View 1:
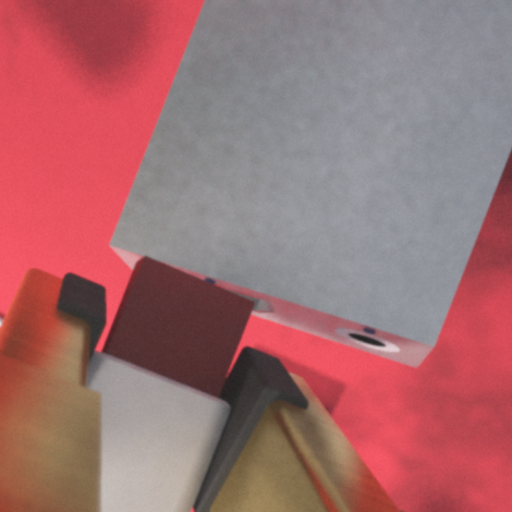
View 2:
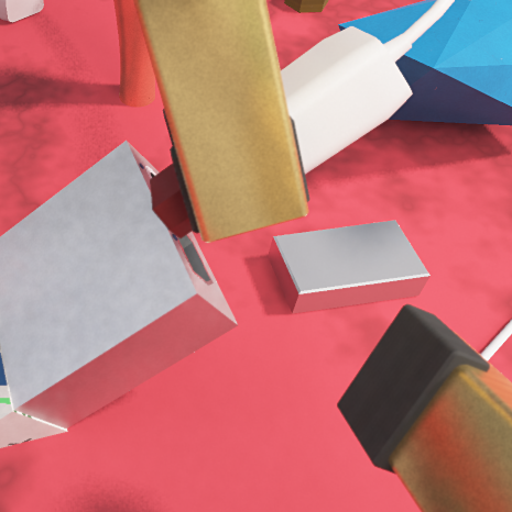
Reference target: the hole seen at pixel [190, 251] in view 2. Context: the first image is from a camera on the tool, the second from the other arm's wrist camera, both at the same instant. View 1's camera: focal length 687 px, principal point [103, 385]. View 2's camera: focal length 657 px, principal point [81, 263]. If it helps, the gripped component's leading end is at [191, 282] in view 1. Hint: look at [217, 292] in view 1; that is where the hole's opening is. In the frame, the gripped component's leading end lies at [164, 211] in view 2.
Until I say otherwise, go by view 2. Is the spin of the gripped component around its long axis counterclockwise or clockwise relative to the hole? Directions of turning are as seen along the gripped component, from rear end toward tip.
Clockwise
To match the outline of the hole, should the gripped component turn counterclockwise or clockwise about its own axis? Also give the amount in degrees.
Counterclockwise, 28 degrees
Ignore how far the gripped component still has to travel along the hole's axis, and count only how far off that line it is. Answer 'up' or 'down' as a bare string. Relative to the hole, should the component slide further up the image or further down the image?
down
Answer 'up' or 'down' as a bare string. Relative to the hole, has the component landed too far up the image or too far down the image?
up
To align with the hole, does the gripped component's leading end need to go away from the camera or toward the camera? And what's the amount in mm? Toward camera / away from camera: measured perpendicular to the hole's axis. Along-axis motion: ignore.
Away, 15.2 mm
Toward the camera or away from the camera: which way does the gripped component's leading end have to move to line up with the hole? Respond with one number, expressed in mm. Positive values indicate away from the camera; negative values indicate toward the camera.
15.2
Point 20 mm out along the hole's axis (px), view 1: [179, 390]
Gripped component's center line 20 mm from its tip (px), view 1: [147, 396]
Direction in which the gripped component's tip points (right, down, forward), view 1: [0.36, -0.93, 0.00]
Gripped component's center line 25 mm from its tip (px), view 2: [252, 148]
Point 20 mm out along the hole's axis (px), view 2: [255, 208]
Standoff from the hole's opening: 3.5 mm
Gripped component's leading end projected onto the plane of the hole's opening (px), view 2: [152, 219]
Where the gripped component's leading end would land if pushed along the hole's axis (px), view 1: [199, 262]
